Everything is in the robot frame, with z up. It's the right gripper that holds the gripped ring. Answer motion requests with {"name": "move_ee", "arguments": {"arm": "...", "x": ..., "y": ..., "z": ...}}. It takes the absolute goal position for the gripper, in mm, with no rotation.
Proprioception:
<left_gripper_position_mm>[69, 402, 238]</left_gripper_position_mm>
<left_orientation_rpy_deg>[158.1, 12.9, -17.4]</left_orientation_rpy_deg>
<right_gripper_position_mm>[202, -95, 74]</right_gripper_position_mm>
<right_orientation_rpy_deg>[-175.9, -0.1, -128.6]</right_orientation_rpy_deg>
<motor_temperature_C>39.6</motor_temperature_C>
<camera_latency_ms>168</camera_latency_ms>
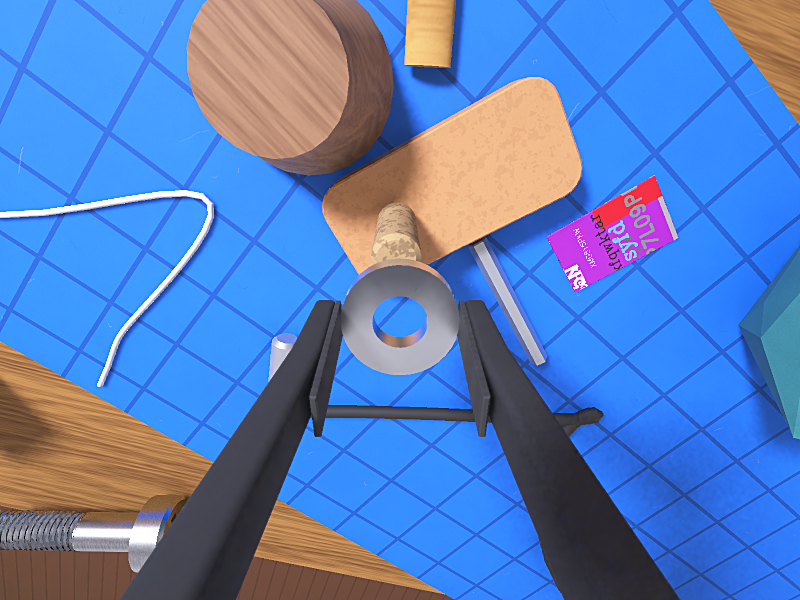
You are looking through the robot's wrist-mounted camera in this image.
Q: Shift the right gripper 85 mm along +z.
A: {"name": "move_ee", "arguments": {"arm": "right", "x": 202, "y": -95, "z": 159}}
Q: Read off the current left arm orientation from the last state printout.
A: [158.1, 12.9, -17.4]
